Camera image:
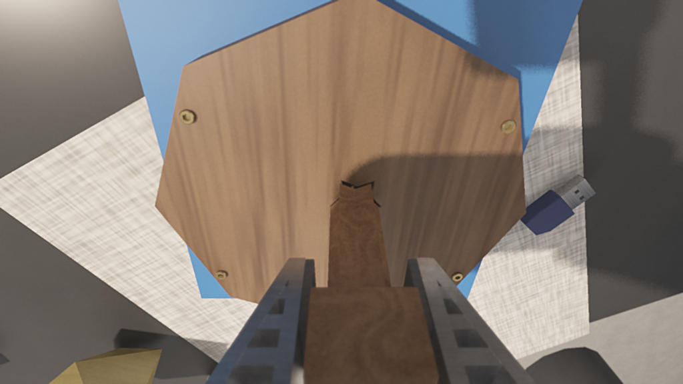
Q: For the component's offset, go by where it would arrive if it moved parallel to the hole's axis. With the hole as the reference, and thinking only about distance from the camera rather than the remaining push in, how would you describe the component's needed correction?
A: Further from the camera
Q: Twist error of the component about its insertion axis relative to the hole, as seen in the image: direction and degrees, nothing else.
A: counterclockwise 3°
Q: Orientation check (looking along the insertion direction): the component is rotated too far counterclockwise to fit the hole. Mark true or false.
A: True
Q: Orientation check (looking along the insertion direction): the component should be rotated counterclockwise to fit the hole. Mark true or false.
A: False
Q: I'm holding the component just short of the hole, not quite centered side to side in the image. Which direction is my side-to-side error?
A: Leftward.
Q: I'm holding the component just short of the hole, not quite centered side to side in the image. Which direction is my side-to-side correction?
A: Rightward.
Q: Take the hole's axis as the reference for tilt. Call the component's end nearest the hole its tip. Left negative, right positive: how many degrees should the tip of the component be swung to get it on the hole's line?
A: -2°
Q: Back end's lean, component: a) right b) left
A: b
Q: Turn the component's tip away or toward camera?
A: away
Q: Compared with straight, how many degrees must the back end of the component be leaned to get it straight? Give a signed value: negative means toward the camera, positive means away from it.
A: -2°
